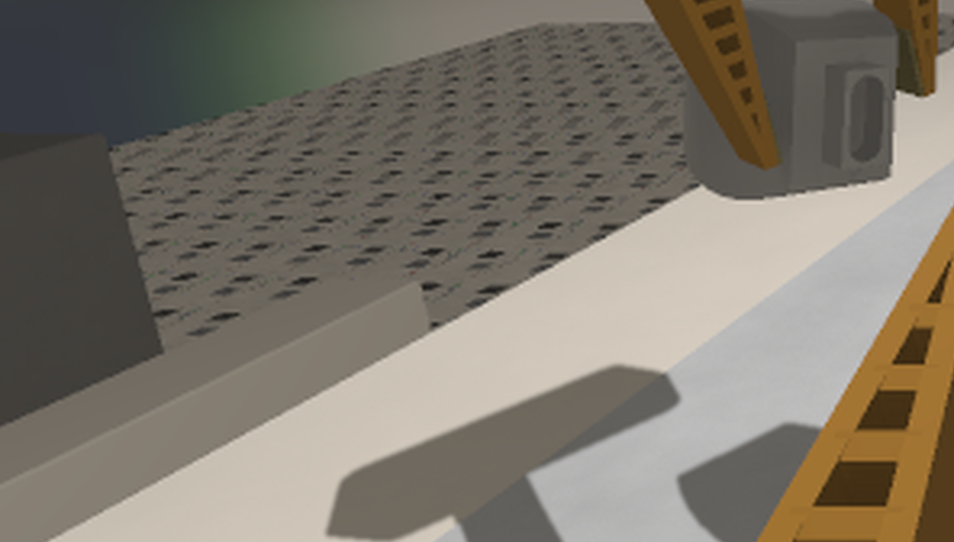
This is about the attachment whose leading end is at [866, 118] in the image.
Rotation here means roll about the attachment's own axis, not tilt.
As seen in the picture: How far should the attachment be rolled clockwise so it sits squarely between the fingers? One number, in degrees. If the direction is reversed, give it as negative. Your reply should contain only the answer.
-18
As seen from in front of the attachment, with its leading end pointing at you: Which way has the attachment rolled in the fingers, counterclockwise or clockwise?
Clockwise
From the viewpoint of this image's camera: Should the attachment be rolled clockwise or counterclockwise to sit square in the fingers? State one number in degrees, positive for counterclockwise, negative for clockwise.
+18
